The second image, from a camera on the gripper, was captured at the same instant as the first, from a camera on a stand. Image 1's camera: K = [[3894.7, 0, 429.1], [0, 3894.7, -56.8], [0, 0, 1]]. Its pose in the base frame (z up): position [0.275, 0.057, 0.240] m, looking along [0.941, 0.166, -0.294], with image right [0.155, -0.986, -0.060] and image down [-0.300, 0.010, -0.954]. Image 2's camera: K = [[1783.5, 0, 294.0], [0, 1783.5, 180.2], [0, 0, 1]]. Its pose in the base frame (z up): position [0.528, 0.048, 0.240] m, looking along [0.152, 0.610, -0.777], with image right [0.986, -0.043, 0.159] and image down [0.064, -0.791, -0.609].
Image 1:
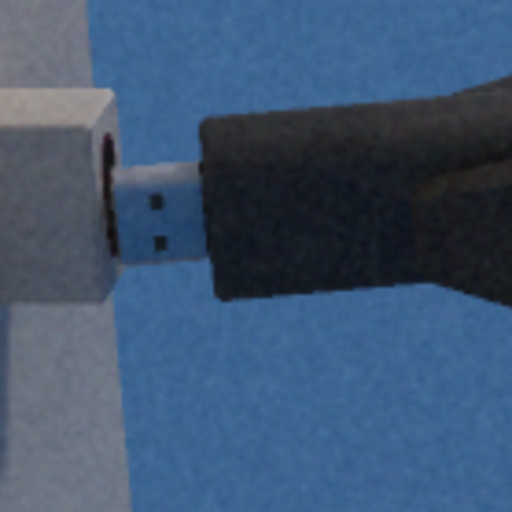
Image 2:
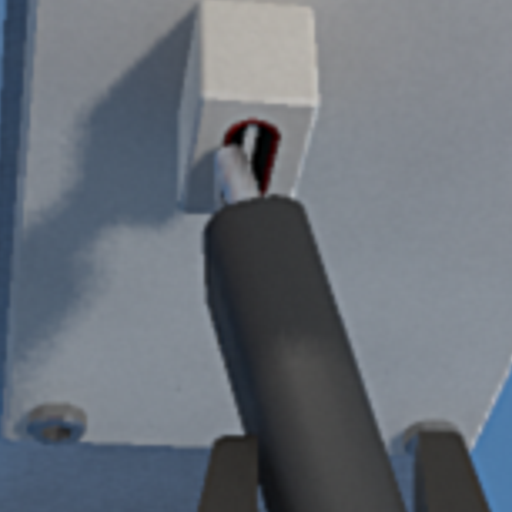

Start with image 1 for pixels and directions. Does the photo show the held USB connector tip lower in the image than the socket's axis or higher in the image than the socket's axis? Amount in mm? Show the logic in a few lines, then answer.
Tip at (114, 218), socket at (111, 195)
Gap along the axis ≈ 0.4 mm
Pushed straight in, it lands at (109, 218)
Its miss has a component of 23.1 px down in the image
Scale that way ≈ 13.17 px/mm
Offset = 23.1 / 13.17 = 1.8 mm
=> 1.8 mm lower

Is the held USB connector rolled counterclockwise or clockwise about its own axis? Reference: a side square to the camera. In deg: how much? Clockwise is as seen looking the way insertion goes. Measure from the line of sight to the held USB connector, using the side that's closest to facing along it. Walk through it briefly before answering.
Across its tip, its midline runs from (109, 171) to (119, 264)
Square to the camera, that would run from (110, 164) to (119, 272)
So it's rolled about 29° counterclockwise
=> 29° counterclockwise

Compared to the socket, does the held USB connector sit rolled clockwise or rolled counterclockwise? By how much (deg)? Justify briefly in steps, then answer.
Across its tip, its midline runs from (109, 171) to (119, 264)
Matched to the socket, that would run from (109, 168) to (119, 268)
So it's rolled about 9° counterclockwise
=> 9° counterclockwise

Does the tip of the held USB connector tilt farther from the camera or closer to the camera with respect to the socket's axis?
closer

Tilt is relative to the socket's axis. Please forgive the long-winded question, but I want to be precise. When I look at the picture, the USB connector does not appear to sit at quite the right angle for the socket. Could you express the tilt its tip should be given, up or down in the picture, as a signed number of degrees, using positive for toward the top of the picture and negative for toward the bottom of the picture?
+5°

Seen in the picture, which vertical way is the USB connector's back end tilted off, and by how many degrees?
Up, 5°

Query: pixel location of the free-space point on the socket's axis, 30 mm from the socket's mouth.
(500, 195)

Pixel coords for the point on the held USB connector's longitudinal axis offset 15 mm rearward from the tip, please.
(311, 200)

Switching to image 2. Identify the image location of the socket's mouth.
(246, 161)

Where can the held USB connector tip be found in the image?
(229, 177)

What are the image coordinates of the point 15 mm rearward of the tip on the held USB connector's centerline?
(281, 342)

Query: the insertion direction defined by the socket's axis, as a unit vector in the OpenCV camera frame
[-0.04, -0.79, 0.61]

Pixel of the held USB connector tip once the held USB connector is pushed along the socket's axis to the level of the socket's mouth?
(229, 172)

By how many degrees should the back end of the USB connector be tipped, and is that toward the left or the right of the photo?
13°, toward the left.

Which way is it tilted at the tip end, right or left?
left

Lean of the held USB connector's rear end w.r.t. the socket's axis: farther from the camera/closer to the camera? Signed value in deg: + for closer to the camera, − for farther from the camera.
-1
